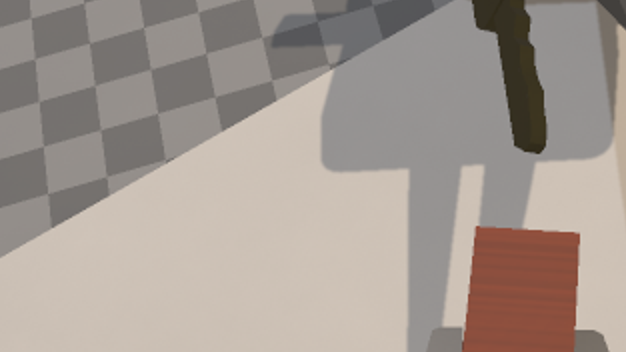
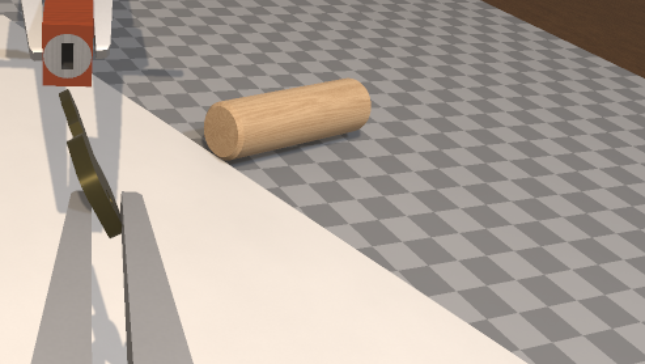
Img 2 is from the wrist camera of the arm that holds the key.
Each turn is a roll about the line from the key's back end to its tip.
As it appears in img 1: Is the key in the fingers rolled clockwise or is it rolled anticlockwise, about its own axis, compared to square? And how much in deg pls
Clockwise, 24°
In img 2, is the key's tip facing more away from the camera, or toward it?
Away
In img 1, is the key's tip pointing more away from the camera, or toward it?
Toward
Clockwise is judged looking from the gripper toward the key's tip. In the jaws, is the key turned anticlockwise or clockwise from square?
Anticlockwise
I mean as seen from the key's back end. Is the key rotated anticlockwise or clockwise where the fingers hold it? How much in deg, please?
Anticlockwise, 24°
